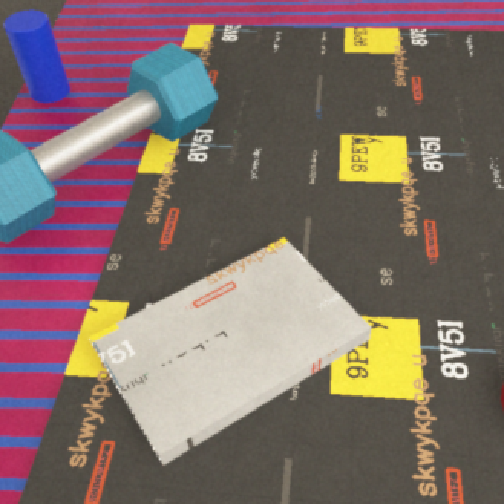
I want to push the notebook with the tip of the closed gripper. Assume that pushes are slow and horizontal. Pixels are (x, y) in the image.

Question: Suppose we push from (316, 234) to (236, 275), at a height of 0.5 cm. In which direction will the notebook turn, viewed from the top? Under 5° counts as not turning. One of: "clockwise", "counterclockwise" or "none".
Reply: counterclockwise
